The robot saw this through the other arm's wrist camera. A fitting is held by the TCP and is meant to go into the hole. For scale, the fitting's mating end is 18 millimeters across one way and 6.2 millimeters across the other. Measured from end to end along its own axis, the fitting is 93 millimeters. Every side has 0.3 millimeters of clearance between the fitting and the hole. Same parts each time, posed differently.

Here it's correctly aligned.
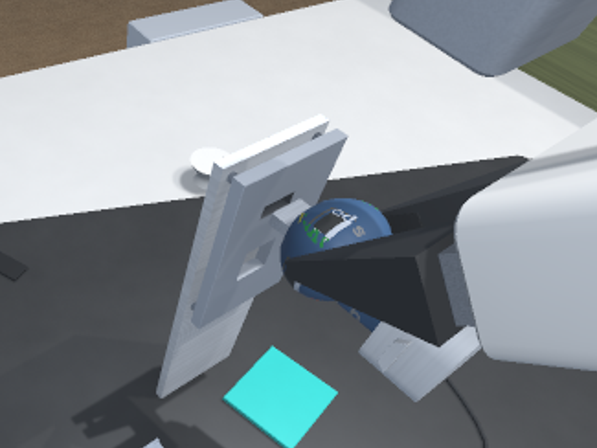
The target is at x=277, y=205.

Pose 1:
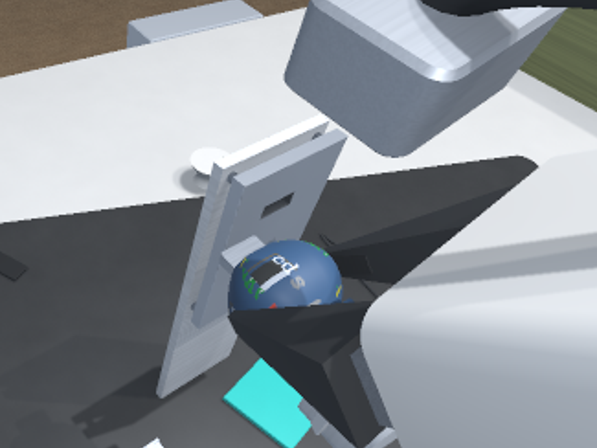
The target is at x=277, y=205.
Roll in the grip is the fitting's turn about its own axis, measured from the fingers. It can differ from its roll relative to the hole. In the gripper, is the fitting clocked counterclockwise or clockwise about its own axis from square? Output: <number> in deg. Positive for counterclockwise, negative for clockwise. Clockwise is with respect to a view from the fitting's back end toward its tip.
0

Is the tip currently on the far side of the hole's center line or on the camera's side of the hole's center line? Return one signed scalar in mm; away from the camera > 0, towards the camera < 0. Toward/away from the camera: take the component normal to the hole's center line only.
-23.0

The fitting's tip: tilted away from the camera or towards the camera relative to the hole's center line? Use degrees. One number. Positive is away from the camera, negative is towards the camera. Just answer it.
3

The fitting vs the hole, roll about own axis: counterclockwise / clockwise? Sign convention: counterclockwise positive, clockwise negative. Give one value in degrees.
6

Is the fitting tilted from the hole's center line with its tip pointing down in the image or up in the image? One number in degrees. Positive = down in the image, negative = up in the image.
-3

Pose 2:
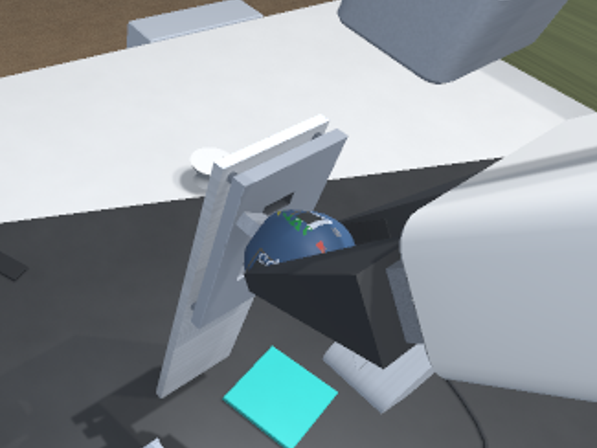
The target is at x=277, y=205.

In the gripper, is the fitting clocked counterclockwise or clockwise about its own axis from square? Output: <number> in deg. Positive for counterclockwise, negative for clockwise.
-28

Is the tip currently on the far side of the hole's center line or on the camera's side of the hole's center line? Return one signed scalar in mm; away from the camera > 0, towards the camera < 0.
-14.3

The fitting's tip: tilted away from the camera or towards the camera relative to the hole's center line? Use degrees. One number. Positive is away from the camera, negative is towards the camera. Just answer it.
0

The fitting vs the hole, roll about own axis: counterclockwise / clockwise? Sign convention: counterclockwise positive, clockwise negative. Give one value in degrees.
-28

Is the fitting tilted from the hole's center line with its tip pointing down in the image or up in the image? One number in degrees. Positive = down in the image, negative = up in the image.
0

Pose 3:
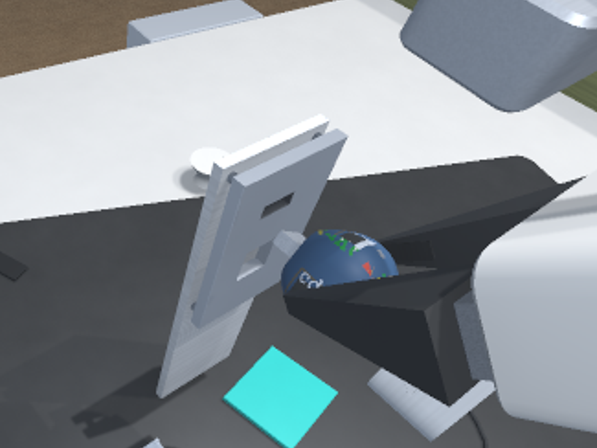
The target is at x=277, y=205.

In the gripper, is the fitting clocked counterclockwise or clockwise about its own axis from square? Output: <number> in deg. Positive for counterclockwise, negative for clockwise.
-31

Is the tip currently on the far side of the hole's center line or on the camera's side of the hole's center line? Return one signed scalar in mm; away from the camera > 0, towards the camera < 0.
-9.5

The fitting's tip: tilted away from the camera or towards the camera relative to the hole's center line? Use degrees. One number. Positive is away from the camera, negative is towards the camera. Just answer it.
0

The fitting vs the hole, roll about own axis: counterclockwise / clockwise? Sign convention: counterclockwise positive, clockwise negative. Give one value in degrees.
-31

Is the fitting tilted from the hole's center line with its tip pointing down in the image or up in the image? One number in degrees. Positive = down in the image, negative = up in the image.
0

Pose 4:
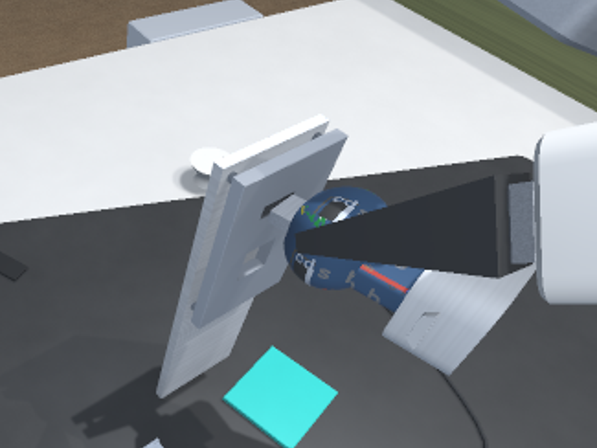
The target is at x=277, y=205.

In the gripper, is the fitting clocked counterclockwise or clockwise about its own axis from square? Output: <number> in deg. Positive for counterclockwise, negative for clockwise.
18

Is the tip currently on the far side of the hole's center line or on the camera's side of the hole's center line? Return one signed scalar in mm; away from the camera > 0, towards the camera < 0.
-0.1

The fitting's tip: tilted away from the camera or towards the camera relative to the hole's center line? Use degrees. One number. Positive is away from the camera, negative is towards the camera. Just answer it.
-4

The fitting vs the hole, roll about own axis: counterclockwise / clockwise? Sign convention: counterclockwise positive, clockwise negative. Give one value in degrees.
-2

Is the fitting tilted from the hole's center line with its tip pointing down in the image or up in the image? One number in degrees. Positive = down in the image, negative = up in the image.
9

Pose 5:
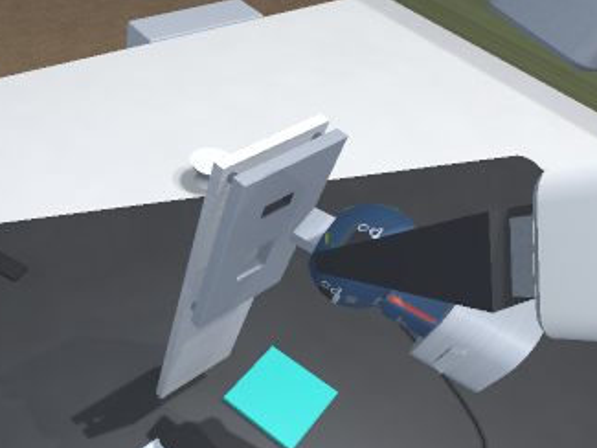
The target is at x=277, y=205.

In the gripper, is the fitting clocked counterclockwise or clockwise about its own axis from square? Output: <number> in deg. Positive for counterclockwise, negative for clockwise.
26

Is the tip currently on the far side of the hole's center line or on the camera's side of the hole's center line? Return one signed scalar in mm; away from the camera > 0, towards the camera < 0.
3.8

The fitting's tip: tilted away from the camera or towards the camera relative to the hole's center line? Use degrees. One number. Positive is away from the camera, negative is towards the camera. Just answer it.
-11

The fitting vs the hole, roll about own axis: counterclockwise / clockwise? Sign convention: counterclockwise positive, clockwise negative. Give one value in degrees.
11

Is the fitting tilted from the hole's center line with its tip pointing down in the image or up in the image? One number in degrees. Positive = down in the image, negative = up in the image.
9

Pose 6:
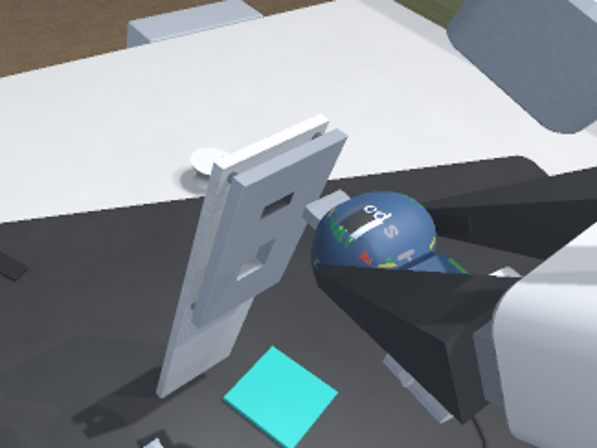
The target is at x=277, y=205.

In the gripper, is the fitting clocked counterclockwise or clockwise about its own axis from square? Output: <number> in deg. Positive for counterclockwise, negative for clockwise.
-3

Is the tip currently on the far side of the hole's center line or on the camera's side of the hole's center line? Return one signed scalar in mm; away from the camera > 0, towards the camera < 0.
-8.4

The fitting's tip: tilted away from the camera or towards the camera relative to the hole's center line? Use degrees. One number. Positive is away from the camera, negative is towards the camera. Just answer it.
7

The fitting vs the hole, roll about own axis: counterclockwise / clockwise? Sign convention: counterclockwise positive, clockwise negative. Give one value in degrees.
8

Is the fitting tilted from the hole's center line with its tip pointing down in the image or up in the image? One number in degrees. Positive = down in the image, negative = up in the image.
-6

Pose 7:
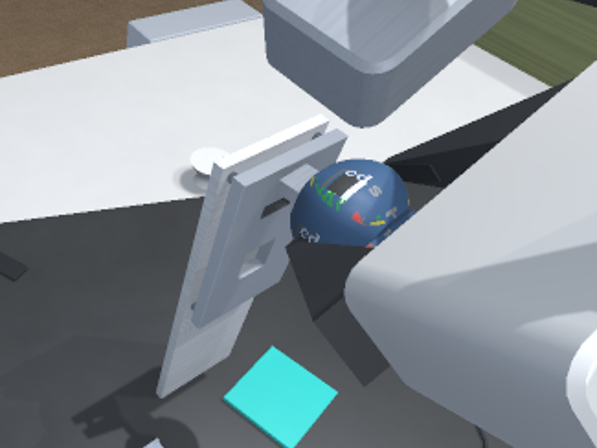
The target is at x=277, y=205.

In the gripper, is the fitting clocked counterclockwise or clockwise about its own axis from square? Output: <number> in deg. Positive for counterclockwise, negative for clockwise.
-29

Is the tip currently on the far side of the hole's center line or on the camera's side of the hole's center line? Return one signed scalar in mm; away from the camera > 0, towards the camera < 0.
-10.5

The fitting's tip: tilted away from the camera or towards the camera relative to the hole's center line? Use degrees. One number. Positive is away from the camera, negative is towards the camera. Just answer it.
-3

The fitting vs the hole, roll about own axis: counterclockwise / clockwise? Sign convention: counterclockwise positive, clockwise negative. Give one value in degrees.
1

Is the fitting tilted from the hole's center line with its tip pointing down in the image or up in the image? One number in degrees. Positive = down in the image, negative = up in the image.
3
